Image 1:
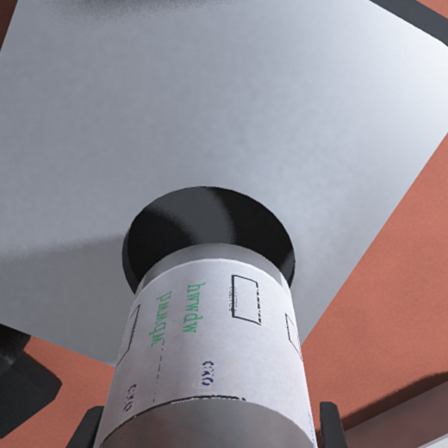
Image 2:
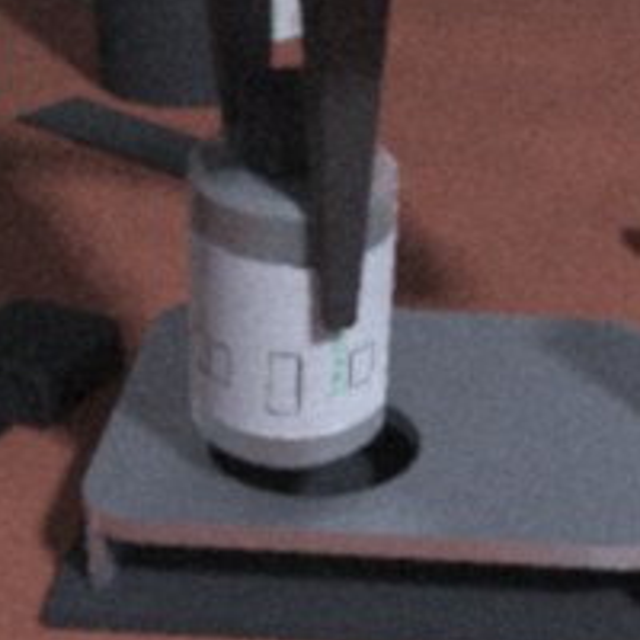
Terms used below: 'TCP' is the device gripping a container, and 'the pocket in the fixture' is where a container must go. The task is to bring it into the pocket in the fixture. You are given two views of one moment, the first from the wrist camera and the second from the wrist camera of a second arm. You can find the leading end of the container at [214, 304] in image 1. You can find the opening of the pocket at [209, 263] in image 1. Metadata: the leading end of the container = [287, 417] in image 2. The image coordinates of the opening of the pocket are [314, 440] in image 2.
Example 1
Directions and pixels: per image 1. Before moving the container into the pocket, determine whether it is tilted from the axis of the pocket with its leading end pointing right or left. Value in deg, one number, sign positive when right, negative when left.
-6
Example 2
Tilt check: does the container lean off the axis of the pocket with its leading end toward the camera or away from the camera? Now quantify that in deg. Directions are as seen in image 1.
Away, 1 degree
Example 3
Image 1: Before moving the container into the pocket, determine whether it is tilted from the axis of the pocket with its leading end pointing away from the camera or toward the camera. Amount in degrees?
Away, 1 degree
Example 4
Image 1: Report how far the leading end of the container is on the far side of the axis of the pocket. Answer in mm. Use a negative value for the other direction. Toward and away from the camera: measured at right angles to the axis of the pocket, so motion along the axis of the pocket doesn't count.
5.4
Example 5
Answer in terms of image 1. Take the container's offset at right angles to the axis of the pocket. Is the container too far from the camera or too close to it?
Too far from the camera, by 5.4 mm.
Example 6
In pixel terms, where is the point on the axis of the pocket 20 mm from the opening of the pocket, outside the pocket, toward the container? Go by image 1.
[195, 322]
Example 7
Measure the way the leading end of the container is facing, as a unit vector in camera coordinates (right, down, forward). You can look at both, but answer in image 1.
[-0.11, -0.35, 0.93]
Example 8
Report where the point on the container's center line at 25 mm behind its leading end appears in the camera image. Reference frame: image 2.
[290, 299]
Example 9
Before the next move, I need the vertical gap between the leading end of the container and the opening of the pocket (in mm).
7.2 mm
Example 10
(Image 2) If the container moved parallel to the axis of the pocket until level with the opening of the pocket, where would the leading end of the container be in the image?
[288, 451]
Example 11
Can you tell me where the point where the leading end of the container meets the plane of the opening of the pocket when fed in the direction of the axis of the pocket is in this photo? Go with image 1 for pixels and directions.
[218, 285]
